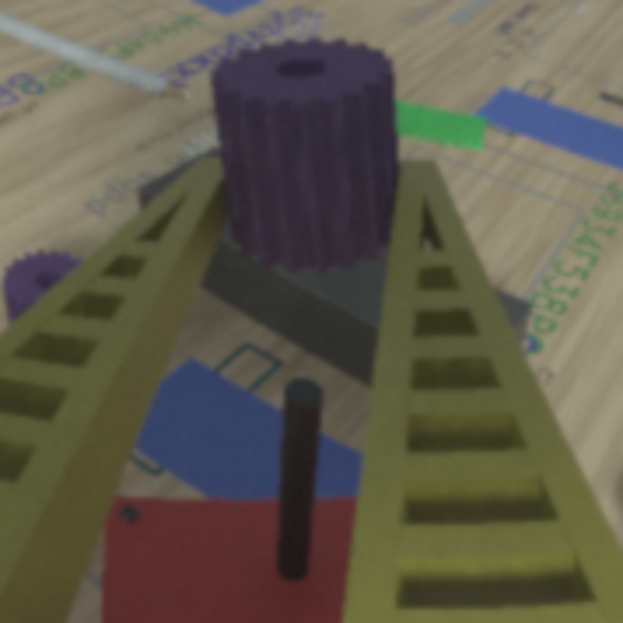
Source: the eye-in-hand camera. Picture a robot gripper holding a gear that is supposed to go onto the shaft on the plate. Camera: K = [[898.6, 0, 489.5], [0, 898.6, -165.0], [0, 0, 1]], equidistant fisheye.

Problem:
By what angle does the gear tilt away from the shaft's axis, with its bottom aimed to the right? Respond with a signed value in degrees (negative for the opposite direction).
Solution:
+10

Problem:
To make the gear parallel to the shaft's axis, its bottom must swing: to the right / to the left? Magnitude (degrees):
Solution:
10° left

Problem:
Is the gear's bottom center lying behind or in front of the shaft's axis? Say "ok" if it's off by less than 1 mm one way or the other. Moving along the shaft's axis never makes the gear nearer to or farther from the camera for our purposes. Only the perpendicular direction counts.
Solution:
ok

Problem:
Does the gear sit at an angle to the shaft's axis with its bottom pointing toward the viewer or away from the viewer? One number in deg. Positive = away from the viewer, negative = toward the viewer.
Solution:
-7

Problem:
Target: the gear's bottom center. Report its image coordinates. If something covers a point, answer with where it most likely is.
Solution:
[317, 226]

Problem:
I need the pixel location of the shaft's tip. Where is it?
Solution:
[303, 390]

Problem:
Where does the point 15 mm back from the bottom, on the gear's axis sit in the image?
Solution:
[307, 129]

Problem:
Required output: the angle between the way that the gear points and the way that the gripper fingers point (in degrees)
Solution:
90

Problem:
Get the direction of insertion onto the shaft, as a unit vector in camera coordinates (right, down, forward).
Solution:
[-0.16, 0.96, 0.21]

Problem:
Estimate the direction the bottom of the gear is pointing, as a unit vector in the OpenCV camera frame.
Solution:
[0.02, 0.99, 0.12]

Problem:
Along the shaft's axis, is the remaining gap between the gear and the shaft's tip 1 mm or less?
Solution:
No

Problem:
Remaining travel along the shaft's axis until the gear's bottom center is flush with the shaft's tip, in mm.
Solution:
35 mm

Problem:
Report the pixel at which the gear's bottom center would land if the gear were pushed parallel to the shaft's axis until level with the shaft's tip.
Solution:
[304, 389]

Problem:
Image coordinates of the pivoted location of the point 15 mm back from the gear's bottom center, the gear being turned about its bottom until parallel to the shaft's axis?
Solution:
[326, 136]
